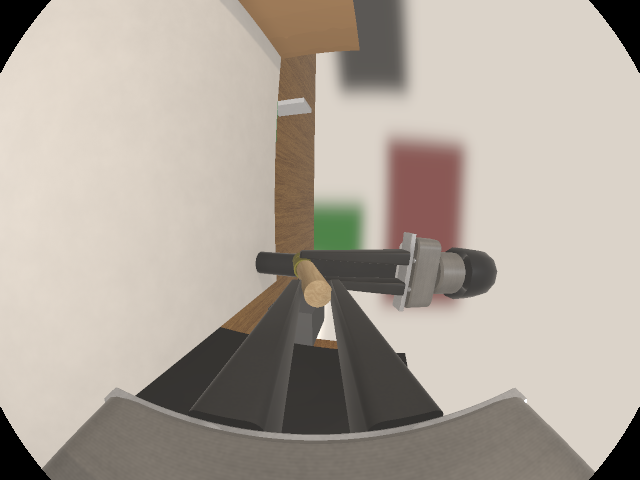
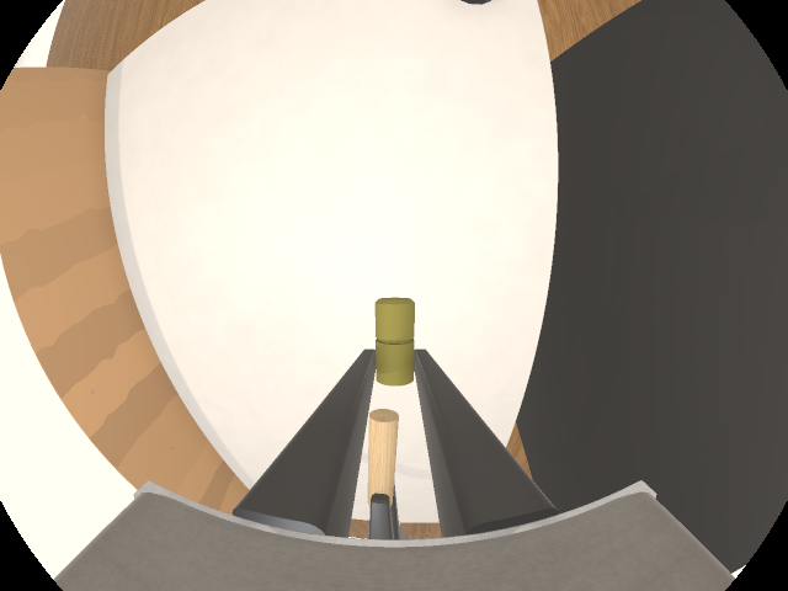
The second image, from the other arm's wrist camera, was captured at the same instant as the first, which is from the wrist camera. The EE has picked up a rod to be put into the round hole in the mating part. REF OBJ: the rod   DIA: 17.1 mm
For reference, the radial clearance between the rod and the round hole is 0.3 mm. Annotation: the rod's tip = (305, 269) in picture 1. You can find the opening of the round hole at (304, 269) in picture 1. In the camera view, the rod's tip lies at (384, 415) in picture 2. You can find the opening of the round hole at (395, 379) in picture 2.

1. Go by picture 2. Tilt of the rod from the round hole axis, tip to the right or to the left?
right
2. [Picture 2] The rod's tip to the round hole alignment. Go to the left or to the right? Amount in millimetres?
right, 6 mm
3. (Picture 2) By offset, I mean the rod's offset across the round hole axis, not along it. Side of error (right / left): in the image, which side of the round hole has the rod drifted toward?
Left
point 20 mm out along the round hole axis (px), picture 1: (305, 275)
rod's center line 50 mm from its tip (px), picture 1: (313, 284)
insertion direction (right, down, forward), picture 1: [-0.15, -0.13, 0.98]
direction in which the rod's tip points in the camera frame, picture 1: [-0.16, -0.07, 0.98]
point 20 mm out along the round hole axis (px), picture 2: (395, 410)
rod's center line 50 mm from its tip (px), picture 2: (381, 479)
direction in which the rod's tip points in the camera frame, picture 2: [0.05, -1.00, -0.05]
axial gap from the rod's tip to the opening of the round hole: 23 mm
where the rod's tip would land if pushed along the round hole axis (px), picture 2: (383, 378)
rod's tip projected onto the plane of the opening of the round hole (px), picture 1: (303, 263)
